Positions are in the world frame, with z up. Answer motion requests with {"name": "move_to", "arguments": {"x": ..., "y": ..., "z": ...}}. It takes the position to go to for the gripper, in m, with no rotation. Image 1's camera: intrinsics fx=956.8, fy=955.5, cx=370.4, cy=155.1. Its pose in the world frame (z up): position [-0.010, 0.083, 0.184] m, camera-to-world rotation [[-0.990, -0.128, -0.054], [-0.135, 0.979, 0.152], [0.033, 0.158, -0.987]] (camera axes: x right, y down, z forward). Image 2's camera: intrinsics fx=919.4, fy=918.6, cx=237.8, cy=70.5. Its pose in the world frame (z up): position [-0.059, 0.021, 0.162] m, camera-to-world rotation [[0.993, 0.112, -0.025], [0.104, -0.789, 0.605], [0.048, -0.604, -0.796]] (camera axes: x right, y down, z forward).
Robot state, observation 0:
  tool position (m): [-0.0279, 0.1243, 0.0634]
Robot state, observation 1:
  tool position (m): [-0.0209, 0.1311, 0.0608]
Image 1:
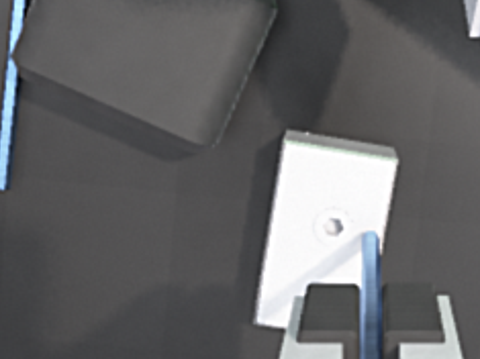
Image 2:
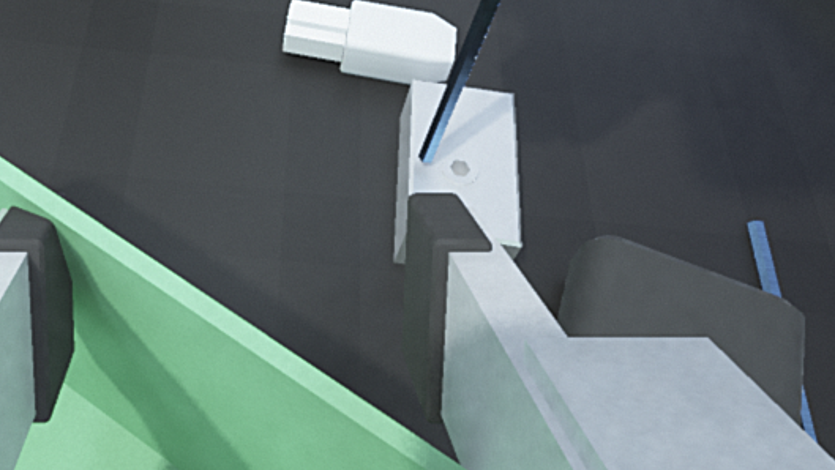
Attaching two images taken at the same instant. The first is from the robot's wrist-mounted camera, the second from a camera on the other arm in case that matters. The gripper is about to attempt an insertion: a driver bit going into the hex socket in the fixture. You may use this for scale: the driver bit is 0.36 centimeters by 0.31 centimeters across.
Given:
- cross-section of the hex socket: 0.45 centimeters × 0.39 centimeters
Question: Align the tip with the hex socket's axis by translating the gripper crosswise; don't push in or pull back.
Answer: {"name": "move_to", "arguments": {"x": -0.0132, "y": 0.1302, "z": 0.0608}}
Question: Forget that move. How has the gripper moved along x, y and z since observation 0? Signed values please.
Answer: [0.0070, 0.0068, -0.0026]
